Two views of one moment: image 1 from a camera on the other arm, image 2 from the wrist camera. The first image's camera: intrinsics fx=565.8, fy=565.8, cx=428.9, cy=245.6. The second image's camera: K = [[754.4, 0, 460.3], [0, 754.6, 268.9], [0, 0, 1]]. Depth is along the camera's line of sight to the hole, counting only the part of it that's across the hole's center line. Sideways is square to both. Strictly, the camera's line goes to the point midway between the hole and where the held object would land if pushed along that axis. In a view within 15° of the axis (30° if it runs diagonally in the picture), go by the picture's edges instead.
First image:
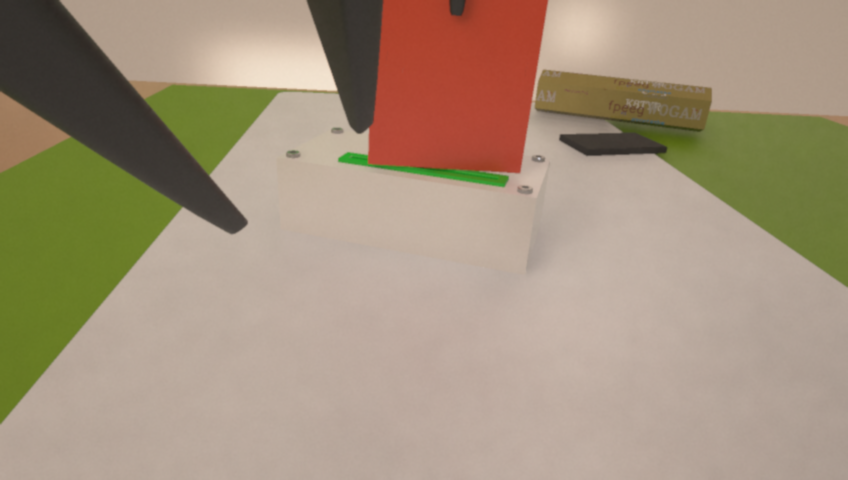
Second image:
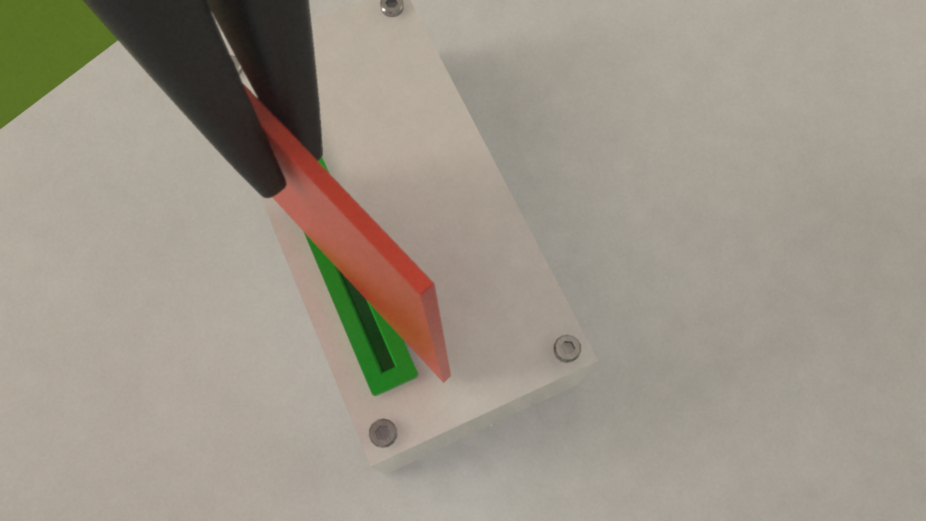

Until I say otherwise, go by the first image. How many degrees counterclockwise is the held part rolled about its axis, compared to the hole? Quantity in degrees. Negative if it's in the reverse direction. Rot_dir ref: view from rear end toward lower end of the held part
18
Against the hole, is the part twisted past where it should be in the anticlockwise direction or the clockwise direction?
anticlockwise
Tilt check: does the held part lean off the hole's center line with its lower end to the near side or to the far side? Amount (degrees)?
Far side, 2°
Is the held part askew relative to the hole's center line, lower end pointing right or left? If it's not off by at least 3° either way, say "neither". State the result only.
neither
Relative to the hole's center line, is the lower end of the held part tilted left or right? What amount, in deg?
Left, 1°
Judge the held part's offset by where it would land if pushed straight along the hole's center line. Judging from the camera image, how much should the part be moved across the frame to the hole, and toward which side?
9.9 mm toward the left
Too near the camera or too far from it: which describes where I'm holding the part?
Too near the camera.
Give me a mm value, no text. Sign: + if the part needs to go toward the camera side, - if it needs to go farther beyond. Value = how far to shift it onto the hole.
-1.7
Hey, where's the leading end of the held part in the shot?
(444, 168)
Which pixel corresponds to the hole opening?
(422, 167)
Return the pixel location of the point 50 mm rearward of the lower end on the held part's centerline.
(455, 48)
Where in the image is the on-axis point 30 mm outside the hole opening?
(425, 97)
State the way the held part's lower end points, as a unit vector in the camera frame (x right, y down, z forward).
[-0.08, 0.88, 0.47]
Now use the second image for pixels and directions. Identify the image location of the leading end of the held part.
(353, 278)
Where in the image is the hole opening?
(335, 245)
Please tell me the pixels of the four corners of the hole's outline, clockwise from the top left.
(280, 135), (292, 131), (395, 366), (382, 372)
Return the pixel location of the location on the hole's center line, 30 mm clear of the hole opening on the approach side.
(312, 195)
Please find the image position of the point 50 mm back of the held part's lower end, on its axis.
(311, 203)
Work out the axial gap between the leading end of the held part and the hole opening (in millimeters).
0.8 mm
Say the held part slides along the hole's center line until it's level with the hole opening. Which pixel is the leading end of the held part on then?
(353, 279)
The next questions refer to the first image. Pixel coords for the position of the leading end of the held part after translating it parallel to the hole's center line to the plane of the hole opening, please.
(444, 169)
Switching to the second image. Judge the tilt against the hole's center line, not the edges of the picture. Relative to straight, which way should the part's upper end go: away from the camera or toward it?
Its upper end should go away from the camera.
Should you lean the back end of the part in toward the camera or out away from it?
away
